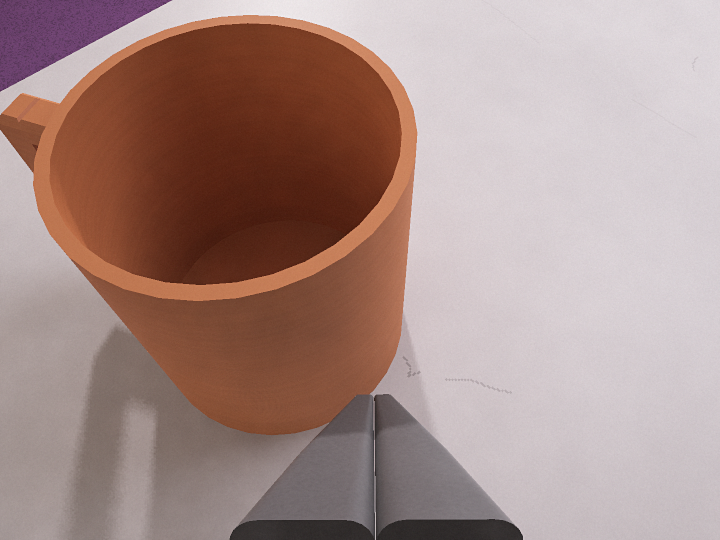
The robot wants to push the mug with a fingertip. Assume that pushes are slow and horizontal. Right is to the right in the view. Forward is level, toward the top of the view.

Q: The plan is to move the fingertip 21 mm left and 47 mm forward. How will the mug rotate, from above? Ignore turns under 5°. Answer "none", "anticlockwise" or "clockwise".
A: anticlockwise

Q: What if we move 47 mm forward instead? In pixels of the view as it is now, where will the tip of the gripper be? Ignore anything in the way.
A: (371, 242)

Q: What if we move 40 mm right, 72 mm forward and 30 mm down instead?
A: (490, 229)

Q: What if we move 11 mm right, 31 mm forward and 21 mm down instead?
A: (410, 329)

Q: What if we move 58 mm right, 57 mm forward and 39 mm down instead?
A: (545, 279)

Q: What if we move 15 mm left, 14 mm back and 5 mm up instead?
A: (302, 470)

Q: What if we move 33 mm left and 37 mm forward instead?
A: (248, 275)

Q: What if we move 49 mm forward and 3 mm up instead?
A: (371, 232)
